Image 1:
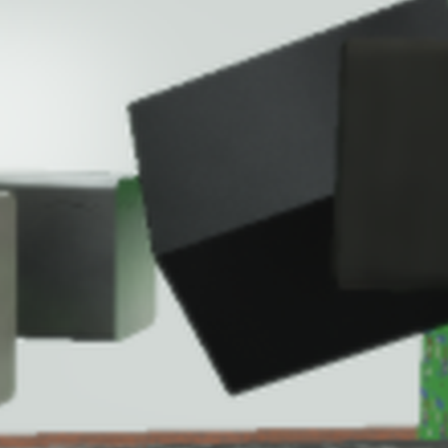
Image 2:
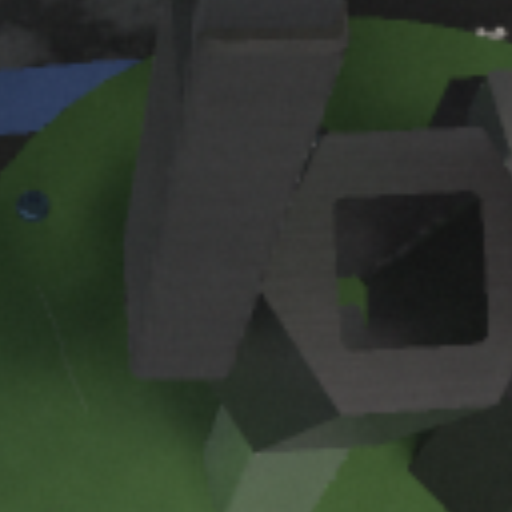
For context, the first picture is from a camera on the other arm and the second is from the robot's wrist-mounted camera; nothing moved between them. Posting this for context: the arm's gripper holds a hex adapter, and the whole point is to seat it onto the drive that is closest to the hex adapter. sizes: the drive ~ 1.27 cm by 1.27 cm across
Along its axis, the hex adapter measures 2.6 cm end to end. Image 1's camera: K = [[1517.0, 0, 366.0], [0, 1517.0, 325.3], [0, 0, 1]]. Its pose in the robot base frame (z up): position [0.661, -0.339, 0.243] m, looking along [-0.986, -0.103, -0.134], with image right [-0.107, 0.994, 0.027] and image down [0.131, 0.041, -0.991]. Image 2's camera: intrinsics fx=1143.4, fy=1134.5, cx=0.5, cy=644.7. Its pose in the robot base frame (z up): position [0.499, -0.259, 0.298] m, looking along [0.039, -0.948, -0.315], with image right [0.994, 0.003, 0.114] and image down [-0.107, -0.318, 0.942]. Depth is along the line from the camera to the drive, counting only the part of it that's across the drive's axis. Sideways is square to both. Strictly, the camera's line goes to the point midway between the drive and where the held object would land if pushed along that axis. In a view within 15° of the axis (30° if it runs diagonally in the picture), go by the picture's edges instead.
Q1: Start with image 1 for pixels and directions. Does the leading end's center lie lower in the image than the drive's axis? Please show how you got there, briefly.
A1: Leading end at [199, 247], drive at [137, 255]
Gap along the axis ≈ 4.5 mm
Pushed straight on, it lands at [144, 245]
Its miss has a component of 10.4 px toward the top of the picture
Scale that way ≈ 12.39 px/mm
Offset = 10.4 / 12.39 = 0.8 mm
Final answer: No

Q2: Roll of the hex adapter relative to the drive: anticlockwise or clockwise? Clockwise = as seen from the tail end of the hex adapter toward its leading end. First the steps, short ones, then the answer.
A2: Across its leading end, its midline runs from [149, 107] to [247, 385]
Matched to the drive, that would run from [148, 107] to [248, 384]
So it's rolled about 2° clockwise
Final answer: Clockwise

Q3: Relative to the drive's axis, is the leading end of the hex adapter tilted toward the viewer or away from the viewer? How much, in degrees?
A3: 4 deg away

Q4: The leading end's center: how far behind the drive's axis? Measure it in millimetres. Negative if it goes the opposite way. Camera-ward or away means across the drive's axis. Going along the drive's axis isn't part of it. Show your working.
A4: Image 1: leading end at [199, 247], drive at [137, 255]
Image 2: leading end at [309, 340], drive at [316, 356]
Let g be the gap along the axis, d the offset away from image 1's camera, and s the offset downward in image 1
s ≈ -0.8 mm
In image 1 it looks 4.9 mm out along the axis: 0.97 g + 0.25 d = 4.9
In image 2 it looks -1.5 mm across the axis (right is positive): -0.88 d - 0.47 s = -1.5
Solving: g = 4.5 mm, d = 2.1 mm
Final answer: 2.1
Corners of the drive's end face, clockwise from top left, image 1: [116, 178], [157, 173], [156, 323], [115, 344]
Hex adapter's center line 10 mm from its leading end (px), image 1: [313, 206]
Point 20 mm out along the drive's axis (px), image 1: [385, 264]
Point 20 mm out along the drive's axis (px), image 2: [372, 240]
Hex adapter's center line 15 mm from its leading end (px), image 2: [362, 304]
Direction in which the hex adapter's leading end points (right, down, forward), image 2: [-0.07, -0.04, 1.00]
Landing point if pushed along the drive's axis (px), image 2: [298, 363]

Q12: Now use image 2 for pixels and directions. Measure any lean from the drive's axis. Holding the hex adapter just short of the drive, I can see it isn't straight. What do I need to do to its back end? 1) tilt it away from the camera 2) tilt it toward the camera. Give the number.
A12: 1

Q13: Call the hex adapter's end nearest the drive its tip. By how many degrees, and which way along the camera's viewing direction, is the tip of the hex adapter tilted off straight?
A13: 17° away from the camera
